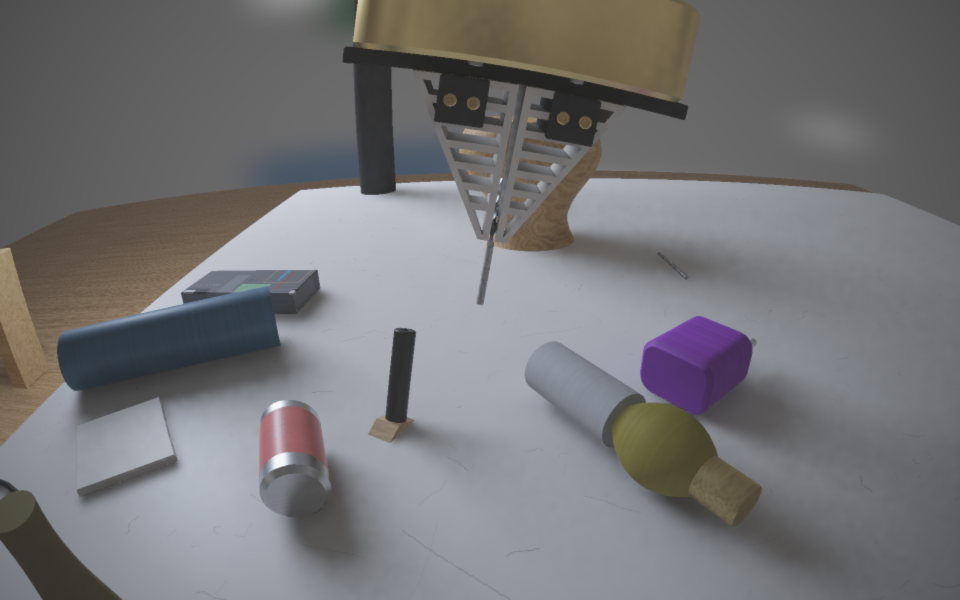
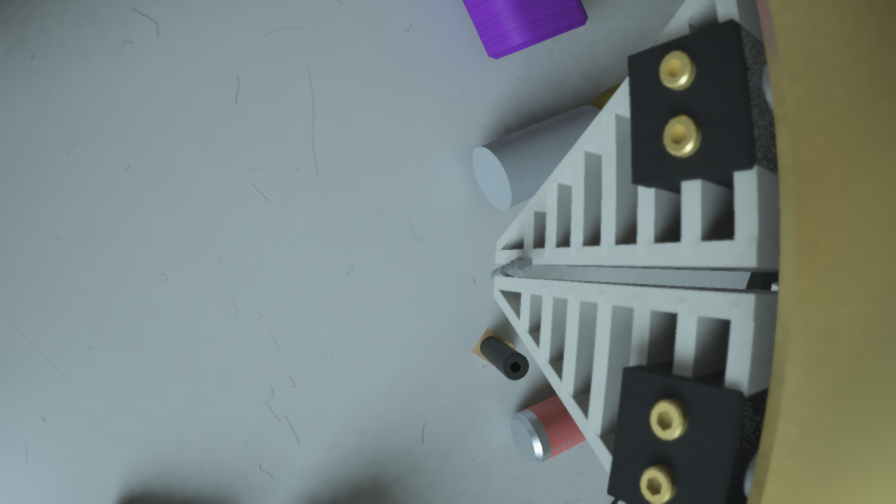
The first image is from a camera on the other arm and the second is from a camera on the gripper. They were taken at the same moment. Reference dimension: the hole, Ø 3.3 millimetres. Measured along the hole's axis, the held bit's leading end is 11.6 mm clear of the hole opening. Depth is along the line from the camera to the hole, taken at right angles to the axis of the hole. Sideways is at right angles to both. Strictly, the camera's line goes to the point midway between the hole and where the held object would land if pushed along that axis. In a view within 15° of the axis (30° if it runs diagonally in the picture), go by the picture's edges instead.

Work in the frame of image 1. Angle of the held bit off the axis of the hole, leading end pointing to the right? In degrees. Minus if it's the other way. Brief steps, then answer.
Leading end at [479, 305]
50 mm back along its center line: [501, 183]
If it were straight, that would be at [496, 179]
The difference has a component of 5.9 px to the right
At about 2.5 px/mm, that's 5.9 / 2.5 = 2.4 mm
Its tail end leans asin(2.4 / 50) = 3° that way, so its leading end points to the left
Answer: -3
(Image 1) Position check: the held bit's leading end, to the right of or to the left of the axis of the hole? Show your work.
Leading end at [479, 305], hole at [405, 329]
Gap along the axis ≈ 11.6 mm
Pushed straight in, it lands at [475, 333]
Its miss has a component of 70.3 px to the right
Scale that way ≈ 2.58 px/mm
Offset = 70.3 / 2.58 = 27.2 mm
Answer: Right
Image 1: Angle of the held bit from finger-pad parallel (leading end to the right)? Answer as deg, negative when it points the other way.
-3
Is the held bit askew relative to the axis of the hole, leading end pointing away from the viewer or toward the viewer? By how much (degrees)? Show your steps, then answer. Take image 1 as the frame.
If it were straight, the held bit would be seen about 83° from end-on
It's seen about 91° from end-on
Its tail end leans 91 - 83 = 8° away from the viewer, so its leading end points toward the viewer
Answer: 8° toward
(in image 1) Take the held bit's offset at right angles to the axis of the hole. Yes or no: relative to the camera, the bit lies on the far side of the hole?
Yes
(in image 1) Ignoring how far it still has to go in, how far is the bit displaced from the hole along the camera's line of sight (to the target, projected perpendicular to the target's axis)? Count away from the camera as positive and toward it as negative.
+11.0 mm
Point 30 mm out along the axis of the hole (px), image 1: [415, 250]
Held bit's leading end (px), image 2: [496, 275]
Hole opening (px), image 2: [515, 367]
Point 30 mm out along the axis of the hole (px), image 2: [547, 392]
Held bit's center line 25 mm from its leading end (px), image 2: [506, 271]
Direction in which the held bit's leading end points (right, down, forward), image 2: [0.01, 0.08, 1.00]
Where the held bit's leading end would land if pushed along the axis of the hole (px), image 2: [487, 274]
